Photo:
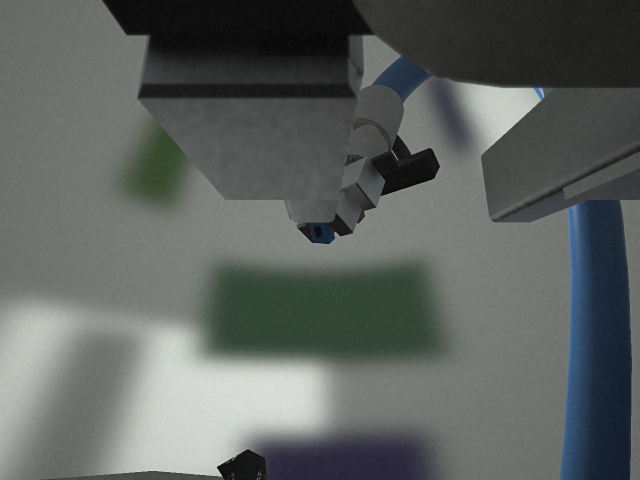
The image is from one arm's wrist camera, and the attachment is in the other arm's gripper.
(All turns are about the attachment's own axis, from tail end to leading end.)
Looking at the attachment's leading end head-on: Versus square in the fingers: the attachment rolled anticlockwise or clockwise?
Clockwise
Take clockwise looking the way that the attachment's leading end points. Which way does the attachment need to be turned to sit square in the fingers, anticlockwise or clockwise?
Clockwise
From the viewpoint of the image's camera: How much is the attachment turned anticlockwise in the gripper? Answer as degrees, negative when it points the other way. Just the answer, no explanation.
-15.7
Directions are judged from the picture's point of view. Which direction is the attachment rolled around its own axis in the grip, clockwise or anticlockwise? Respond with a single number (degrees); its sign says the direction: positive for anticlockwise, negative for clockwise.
-15.7
